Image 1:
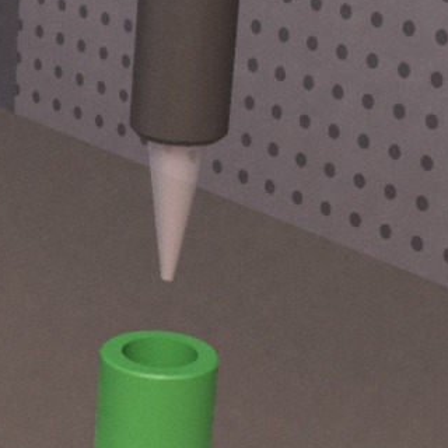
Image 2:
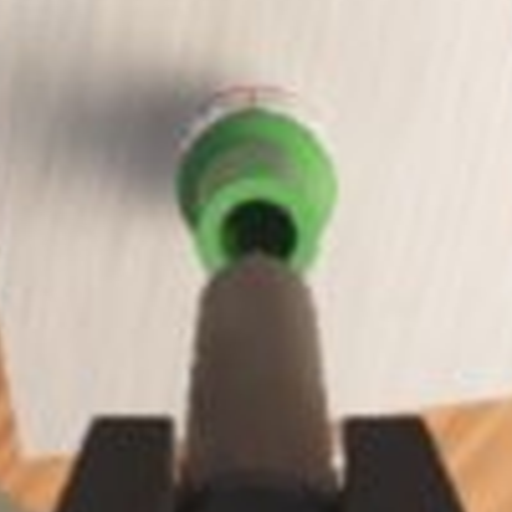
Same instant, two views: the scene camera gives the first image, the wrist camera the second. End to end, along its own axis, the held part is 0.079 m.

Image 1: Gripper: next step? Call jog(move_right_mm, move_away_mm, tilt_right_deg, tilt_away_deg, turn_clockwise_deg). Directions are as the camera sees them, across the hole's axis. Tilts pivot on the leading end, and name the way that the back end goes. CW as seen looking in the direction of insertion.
jog(-0.3, -0.3, 0, 0, 0)

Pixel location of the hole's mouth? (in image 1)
[160, 352]

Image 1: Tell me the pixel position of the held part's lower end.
[167, 278]

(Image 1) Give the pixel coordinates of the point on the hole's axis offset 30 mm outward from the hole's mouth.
[175, 142]

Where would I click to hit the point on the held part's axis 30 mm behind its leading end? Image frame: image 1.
[183, 62]

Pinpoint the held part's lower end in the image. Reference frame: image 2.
[255, 258]

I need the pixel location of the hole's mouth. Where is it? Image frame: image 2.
[257, 237]

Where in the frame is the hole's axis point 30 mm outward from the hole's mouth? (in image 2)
[259, 310]

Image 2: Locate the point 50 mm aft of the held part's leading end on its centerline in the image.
[257, 411]

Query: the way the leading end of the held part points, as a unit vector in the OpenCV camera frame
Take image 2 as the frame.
[0.00, -0.26, 0.96]

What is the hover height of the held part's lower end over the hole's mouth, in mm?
10.7 mm

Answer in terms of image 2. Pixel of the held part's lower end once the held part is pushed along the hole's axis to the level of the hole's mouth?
[255, 235]

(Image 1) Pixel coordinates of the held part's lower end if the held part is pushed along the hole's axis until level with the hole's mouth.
[161, 351]

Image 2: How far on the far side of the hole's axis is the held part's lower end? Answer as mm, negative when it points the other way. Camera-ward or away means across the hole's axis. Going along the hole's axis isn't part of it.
-0.3
